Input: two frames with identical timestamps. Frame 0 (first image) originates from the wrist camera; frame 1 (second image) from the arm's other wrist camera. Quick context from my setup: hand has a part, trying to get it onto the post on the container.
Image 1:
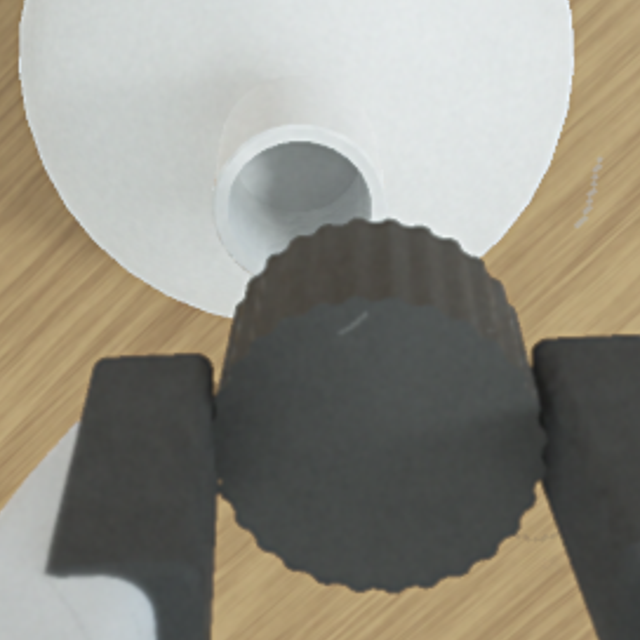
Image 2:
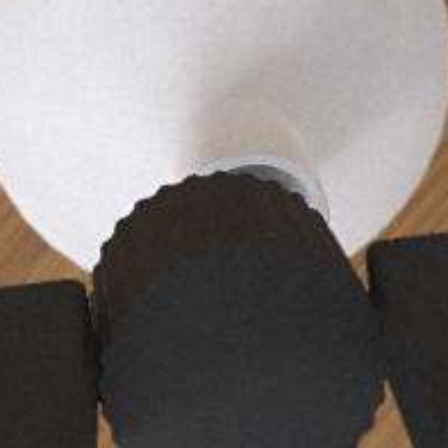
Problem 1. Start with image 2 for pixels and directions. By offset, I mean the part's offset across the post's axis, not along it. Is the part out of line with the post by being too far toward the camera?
Yes
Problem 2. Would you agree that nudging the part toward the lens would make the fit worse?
Yes
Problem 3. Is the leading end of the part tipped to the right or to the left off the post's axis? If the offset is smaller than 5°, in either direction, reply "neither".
neither
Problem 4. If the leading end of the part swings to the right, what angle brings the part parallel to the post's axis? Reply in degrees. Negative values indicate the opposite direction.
+4
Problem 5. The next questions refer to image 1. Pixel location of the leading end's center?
[374, 353]
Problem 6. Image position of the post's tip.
[299, 209]
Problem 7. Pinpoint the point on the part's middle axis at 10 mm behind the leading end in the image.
[375, 436]
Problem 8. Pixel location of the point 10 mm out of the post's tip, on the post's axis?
[301, 262]
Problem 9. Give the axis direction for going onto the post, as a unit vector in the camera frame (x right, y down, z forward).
[0.02, -0.25, 0.97]
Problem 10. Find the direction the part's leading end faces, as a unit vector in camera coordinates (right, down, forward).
[0.08, -0.25, 0.96]
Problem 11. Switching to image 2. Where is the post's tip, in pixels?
[254, 222]
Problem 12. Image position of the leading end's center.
[217, 291]
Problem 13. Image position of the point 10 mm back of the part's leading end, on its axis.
[242, 365]
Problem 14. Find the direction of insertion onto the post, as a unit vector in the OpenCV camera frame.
[-0.03, -0.25, 0.97]
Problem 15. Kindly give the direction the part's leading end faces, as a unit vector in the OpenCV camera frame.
[-0.09, -0.24, 0.97]
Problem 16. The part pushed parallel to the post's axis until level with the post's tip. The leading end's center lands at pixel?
[198, 194]
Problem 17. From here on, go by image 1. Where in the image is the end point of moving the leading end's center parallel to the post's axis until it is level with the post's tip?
[360, 248]
